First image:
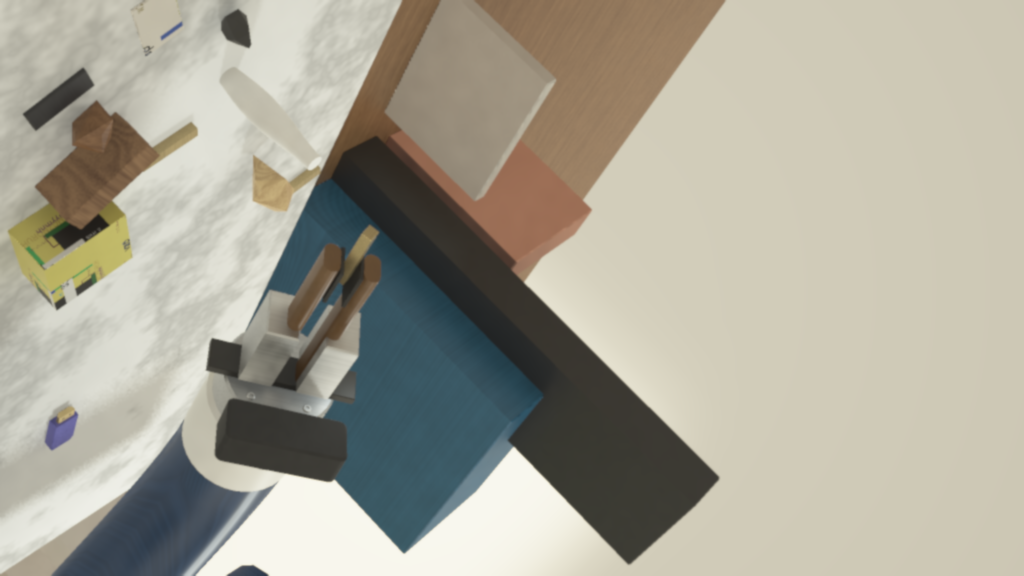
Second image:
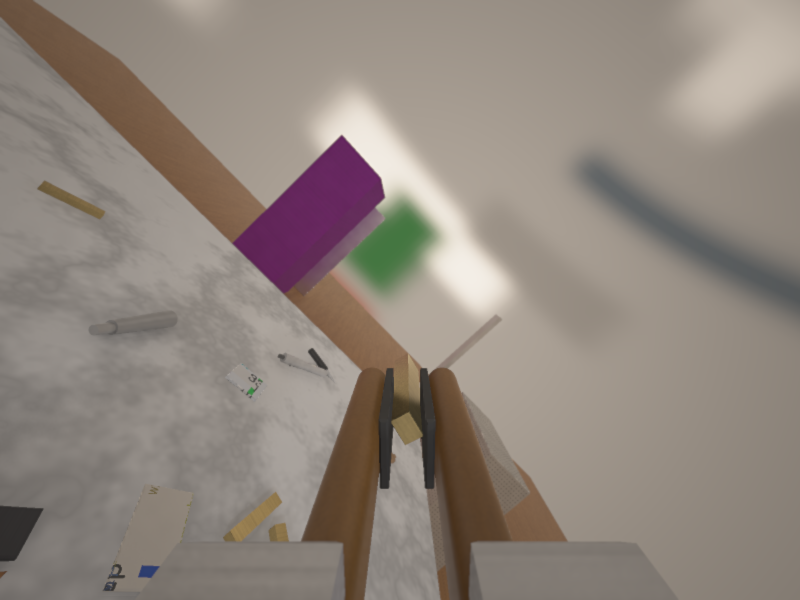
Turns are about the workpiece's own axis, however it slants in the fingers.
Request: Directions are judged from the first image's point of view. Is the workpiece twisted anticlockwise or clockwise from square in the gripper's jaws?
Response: clockwise

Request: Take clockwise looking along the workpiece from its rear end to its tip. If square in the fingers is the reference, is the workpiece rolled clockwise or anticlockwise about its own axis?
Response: anticlockwise

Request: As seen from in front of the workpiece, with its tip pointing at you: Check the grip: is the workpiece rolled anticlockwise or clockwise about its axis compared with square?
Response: clockwise
